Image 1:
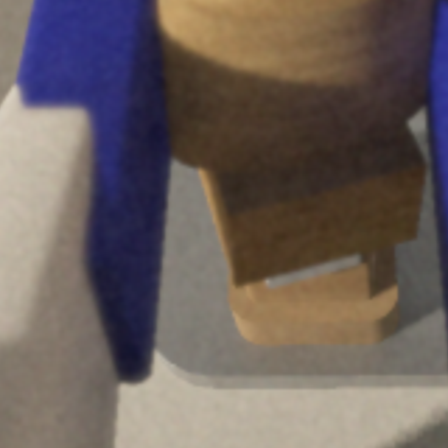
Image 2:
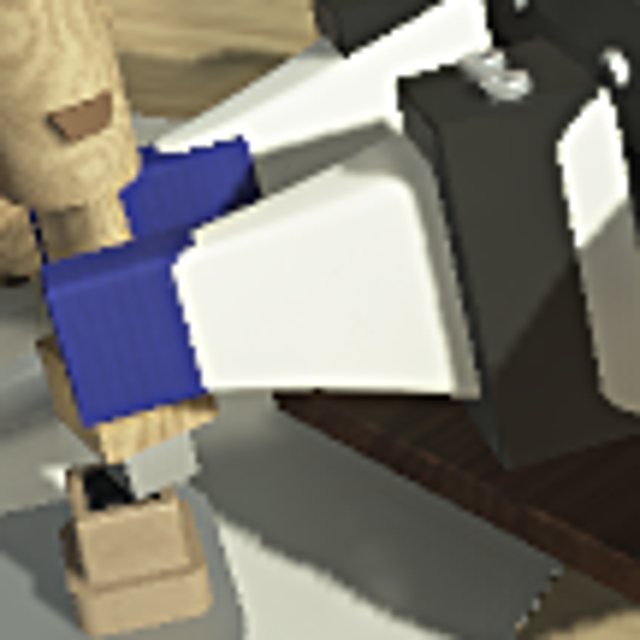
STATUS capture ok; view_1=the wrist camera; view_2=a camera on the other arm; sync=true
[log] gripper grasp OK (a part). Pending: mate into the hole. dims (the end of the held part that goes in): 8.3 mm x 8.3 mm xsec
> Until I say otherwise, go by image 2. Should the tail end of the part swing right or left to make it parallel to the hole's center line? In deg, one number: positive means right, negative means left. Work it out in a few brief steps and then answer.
Leading end at x=153, y=474
50 mm back along its center line: x=43, y=86
If it were straight, that would be at x=82, y=91
The difference has a component of 38.3 px left
At about 9.3 px/mm, that's 38.3 / 9.3 = 4.1 mm
Its tail end leans asin(4.1 / 50) = 5° that way, so its leading end points right
Final answer: 5
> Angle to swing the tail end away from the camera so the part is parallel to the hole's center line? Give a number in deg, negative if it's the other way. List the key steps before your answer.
Leading end at x=153, y=474
50 mm back along its center line: x=43, y=86
If it were straight, that would be at x=82, y=91
The difference has a component of 14.8 px away from the camera
At about 3.48 px/mm, that's 14.8 / 3.48 = 4.3 mm
Its tail end leans asin(4.3 / 50) = 5° that way, so its leading end points toward the camera
Final answer: -5
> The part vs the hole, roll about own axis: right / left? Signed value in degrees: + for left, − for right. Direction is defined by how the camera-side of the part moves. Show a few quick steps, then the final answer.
Across its leading end, its midline runs from x=124, y=487 to x=183, y=460
Matched to the hole, that would run from x=121, y=483 to x=186, y=465
So it's rolled about 18° right
Final answer: -18
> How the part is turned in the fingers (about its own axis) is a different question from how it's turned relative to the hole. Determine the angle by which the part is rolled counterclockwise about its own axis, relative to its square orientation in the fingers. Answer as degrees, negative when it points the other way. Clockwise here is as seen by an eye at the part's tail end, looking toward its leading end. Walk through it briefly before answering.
Across its leading end, its midline runs from x=124, y=487 to x=183, y=460
Square in the fingers, that would run from x=121, y=483 to x=186, y=465
So it's rolled about 18° counterclockwise
Final answer: 18
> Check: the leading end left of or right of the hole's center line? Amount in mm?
4.2 mm right
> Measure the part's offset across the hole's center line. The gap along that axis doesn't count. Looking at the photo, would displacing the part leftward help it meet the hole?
Yes
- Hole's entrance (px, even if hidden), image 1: x=303, y=200
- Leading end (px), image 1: x=299, y=238
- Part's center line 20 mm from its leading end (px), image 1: x=299, y=105
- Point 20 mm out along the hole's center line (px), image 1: x=281, y=82
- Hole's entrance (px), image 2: x=119, y=485
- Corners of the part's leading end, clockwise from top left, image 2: x=110, y=475, x=169, y=449, x=197, y=472, x=137, y=500
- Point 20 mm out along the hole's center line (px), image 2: x=91, y=342
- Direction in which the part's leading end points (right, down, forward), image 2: [0.24, 0.90, 0.36]
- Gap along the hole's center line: 0.8 mm
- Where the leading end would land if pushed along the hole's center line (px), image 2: x=154, y=479
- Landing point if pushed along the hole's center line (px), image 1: x=300, y=242
